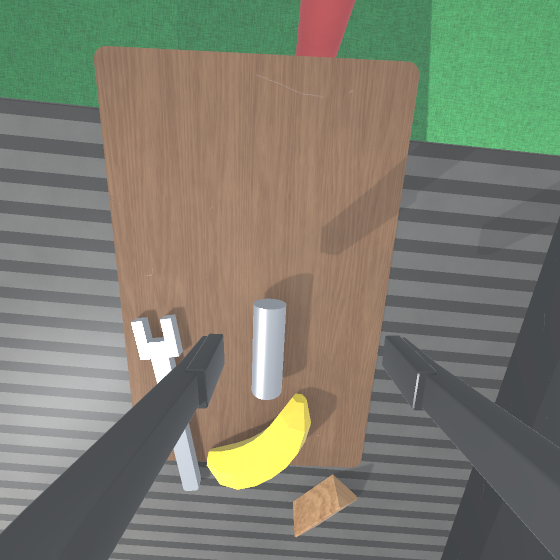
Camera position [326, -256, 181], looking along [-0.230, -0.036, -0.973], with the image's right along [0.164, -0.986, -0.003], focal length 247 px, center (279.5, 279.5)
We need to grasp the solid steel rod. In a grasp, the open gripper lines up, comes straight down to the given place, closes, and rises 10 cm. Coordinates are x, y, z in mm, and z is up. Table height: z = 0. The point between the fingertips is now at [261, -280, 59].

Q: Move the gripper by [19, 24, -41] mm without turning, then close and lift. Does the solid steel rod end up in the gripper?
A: No

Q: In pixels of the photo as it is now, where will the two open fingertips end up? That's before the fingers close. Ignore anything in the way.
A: [205, 289] and [331, 290]
